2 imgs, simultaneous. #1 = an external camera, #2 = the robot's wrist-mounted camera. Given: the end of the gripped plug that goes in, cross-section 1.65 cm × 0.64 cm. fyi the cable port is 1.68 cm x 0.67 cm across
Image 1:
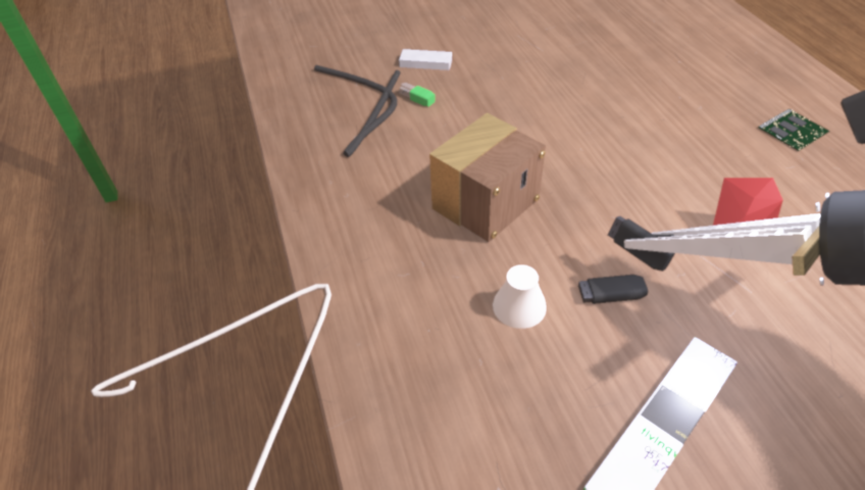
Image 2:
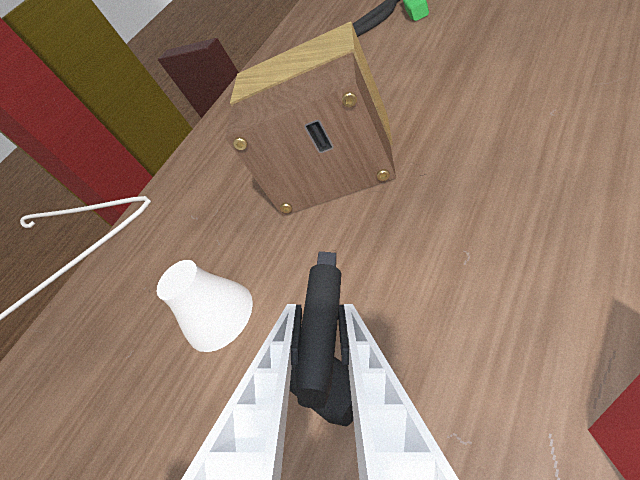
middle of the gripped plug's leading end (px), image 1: (613, 225)
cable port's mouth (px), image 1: (523, 179)
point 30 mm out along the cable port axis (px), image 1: (554, 196)
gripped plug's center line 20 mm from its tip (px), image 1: (635, 240)
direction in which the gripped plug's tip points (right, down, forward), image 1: [-0.65, -0.55, 0.53]
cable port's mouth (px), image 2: (319, 136)
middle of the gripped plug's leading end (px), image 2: (327, 265)
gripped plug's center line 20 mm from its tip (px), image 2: (321, 313)
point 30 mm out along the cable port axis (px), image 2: (319, 177)
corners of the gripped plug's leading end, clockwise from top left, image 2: (318, 250), (336, 252), (335, 279), (318, 277)
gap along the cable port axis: 81 mm
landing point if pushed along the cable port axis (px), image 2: (325, 134)
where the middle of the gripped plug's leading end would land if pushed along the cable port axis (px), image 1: (526, 177)
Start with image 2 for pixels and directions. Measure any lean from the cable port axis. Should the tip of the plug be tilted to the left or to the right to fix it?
The tip should be tilted to the left.
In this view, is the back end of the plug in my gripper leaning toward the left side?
Yes
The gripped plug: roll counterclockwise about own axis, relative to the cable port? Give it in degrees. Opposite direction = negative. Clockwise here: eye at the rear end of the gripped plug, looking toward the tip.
-24.5
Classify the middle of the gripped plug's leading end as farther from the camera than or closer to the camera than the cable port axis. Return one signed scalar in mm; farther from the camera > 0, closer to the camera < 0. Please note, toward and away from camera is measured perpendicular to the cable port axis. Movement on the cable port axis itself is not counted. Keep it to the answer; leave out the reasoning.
-1
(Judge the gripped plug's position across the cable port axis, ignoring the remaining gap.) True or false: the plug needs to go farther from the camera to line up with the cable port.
True
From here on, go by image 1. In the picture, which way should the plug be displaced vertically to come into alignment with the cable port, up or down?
Down
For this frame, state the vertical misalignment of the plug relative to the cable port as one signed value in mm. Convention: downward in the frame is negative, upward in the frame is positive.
+2 mm
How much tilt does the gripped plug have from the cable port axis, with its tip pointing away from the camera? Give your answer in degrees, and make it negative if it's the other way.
4.8
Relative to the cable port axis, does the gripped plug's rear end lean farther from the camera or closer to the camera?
closer
